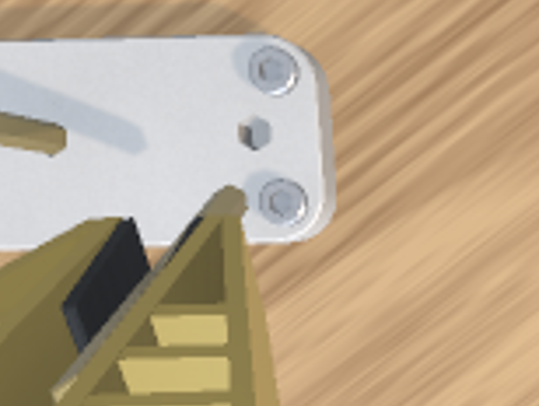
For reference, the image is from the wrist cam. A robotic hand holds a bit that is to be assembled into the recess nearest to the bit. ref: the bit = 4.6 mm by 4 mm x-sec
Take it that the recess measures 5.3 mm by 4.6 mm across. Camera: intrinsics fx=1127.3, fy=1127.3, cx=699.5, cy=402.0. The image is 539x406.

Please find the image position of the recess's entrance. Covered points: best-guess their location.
(254, 132)
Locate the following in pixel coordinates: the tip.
(231, 200)
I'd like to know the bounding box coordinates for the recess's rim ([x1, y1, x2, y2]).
[237, 114, 271, 150]
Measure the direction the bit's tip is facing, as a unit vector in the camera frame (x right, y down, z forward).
[-0.21, -0.38, 0.90]
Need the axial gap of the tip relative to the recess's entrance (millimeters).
11
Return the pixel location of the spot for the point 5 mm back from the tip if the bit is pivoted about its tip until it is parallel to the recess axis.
(217, 198)
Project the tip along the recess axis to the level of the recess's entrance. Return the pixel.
(260, 204)
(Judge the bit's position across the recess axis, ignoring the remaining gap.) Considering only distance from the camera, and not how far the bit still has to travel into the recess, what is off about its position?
It is too close to the camera
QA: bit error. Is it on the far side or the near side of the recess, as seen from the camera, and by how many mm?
Near side, 3 mm
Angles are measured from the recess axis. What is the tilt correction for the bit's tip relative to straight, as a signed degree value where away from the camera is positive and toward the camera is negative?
-14°
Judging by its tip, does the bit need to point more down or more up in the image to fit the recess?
down
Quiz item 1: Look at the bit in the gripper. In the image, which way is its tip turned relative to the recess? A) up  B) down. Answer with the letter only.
A
